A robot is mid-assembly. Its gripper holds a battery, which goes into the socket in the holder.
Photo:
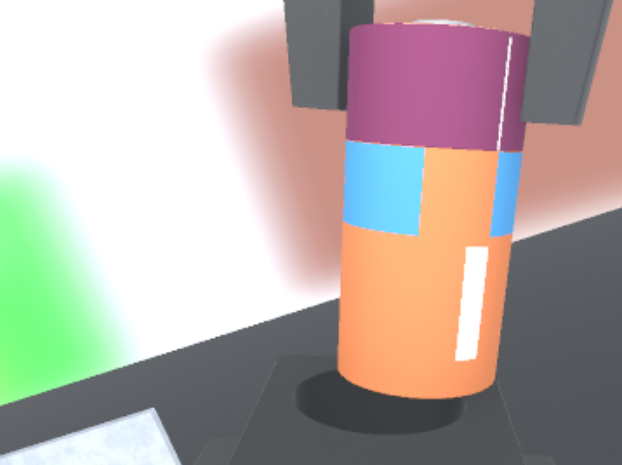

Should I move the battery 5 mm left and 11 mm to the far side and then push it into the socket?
Not yet. That move goes the wrong way. Move the battery 5 mm left and 11 mm to the near side. Then push it straight in.
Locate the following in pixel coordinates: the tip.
(415, 371)
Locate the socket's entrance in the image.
(379, 397)
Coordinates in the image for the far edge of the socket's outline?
(383, 367)
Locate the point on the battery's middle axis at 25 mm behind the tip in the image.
(428, 217)
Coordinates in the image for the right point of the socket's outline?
(466, 403)
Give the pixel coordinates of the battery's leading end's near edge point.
(415, 400)
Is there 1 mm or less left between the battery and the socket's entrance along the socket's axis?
Yes
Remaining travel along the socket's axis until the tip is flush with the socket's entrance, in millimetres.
0 mm
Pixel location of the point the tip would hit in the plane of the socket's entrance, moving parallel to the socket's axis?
(415, 374)
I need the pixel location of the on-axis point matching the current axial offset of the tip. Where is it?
(380, 394)
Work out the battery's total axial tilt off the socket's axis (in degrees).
2
